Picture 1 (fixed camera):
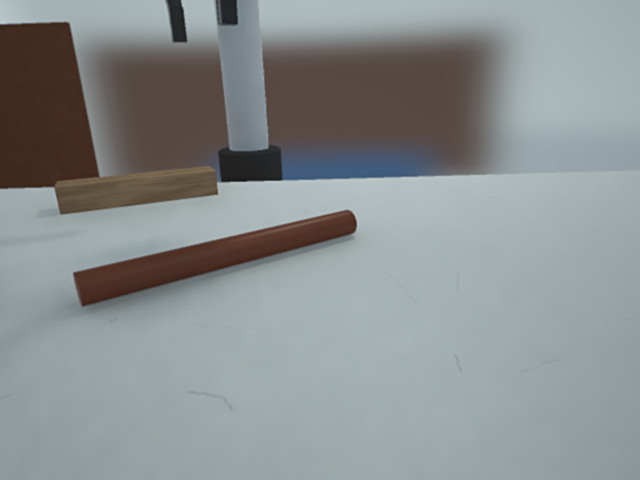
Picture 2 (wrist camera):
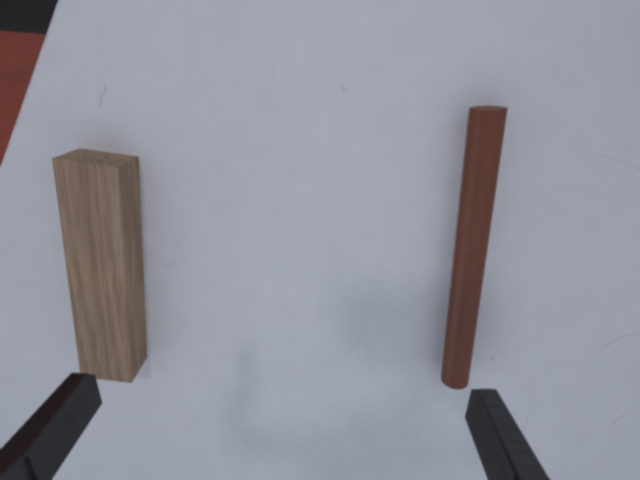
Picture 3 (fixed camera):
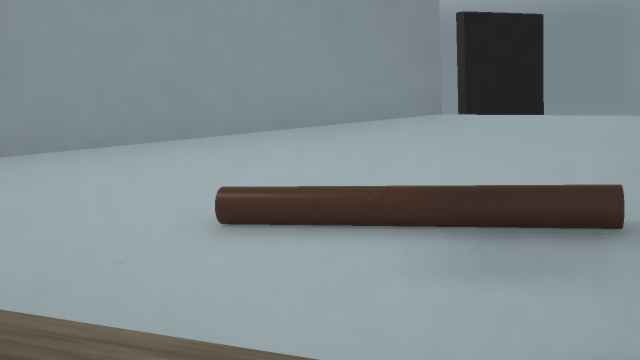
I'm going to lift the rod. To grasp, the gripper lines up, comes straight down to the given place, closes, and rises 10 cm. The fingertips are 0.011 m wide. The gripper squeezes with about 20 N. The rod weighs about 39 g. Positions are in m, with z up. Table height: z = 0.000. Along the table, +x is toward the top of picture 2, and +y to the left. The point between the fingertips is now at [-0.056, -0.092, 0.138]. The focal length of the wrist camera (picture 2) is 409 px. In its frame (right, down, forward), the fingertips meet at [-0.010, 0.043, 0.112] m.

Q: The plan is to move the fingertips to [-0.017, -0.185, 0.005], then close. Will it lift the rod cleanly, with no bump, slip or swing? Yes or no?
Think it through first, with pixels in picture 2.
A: Open fingertips: [386, 149] and [578, 156]
Their height above the table: 0.005 m
Way in: clear.
The fingers overlap it by 0.013 m from their tips.
Width at the pads: 0.017 m
Once gripped, the pads press on it head-on.
Weight: about 39 g
Center of mass: [468, 264], 0.064 m horizontally from the middle of where it's gripped
The pads can hold that.
Answer: Yes
